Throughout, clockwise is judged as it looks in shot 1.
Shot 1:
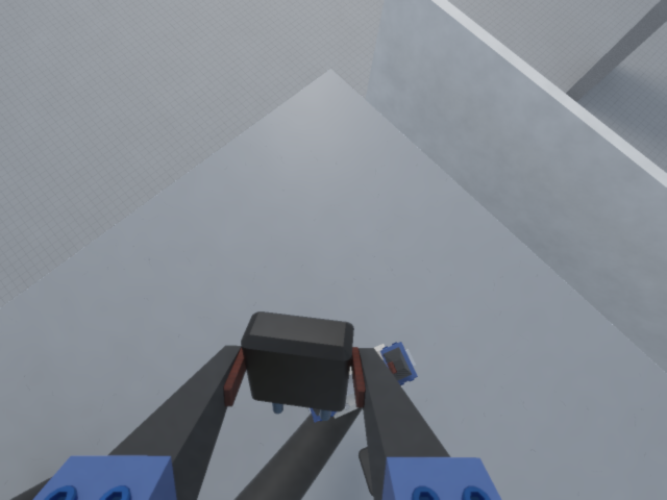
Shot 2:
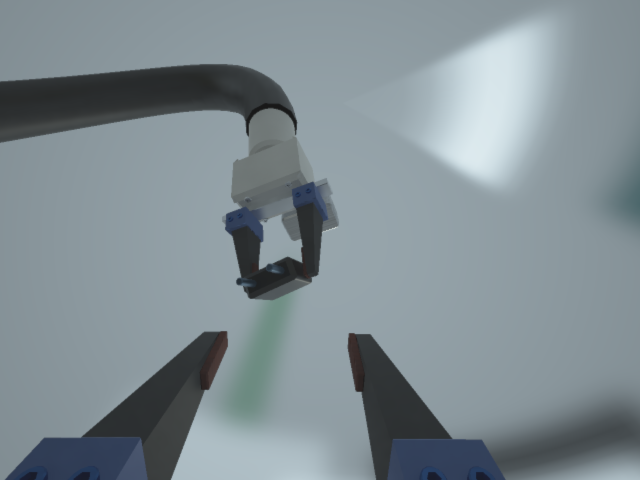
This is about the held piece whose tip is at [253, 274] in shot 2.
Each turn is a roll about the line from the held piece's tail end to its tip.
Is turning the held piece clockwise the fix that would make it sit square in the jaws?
No
